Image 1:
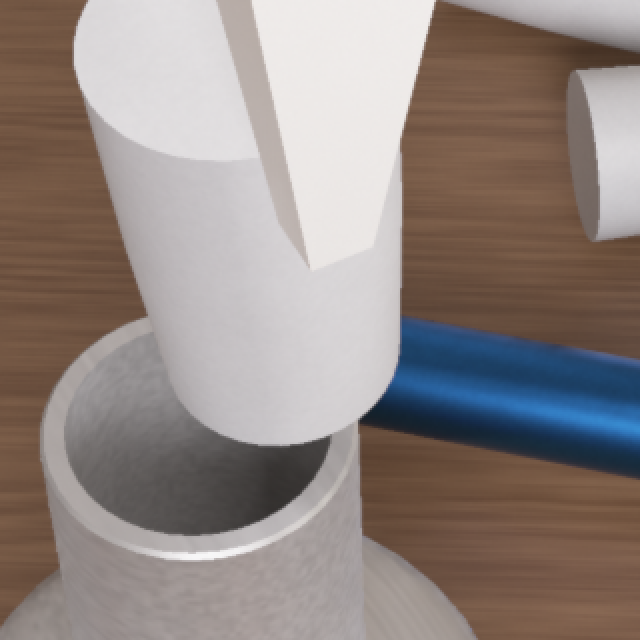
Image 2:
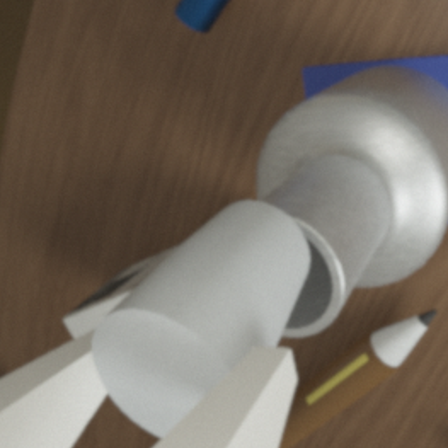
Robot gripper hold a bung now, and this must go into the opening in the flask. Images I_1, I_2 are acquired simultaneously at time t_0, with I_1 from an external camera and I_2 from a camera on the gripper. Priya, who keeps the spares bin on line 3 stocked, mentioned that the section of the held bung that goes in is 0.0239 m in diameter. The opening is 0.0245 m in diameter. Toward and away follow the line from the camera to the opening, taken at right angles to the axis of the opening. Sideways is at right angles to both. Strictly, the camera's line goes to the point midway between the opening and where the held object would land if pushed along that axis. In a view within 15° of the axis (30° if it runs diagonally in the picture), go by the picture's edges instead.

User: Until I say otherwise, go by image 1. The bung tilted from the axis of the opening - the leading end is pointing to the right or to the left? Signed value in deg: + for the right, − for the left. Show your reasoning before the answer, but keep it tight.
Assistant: Leading end at (282, 348)
30 mm back along its center line: (248, 131)
If it were straight, that would be at (267, 114)
The difference has a component of 20.3 px to the left
At about 12.24 px/mm, that's 20.3 / 12.24 = 1.7 mm
Its back end leans asin(1.7 / 30) = 3° that way, so its leading end points to the right
Final answer: 3
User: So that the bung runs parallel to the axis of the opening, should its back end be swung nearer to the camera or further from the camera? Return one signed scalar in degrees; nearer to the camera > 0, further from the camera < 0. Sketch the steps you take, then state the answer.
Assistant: If it were straight, the bung would be seen about 40° from end-on
It's seen about 36° from end-on
Its back end leans 40 - 36 = 4° nearer to the camera, so its leading end points further from the camera
Final answer: -4
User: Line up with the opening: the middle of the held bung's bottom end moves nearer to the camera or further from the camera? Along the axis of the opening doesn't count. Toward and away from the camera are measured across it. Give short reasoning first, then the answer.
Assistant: Image 1: leading end at (282, 348), opening at (198, 425)
Image 2: leading end at (259, 250), opening at (277, 278)
Let g be the gap along the axis, d the offset away from image 1's camera, and s the offset to the right in image 1
s ≈ 8.2 mm
In image 1 it looks 6.2 mm out along the axis: 0.62 g + 0.79 d - 0.02 s = 6.2
In image 2 it looks -6.3 mm across the axis (right is positive): -0.93 d - 0.38 s = -6.3
Solving: g = 5.9 mm, d = 3.4 mm
Final answer: nearer
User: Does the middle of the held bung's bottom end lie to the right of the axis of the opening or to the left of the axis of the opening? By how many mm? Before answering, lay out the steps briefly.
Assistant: Leading end at (282, 348), opening at (198, 425)
Gap along the axis ≈ 5.9 mm
Pushed straight in, it lands at (284, 388)
Its miss has a component of 89.5 px to the right
Scale that way ≈ 10.96 px/mm
Offset = 89.5 / 10.96 = 8.2 mm
Final answer: right, 8.2 mm
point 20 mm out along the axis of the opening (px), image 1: (183, 281)
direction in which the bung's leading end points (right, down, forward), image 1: [0.10, 0.62, 0.78]
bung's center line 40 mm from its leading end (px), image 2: (167, 377)
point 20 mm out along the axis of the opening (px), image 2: (238, 326)
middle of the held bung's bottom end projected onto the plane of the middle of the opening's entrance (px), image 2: (270, 238)
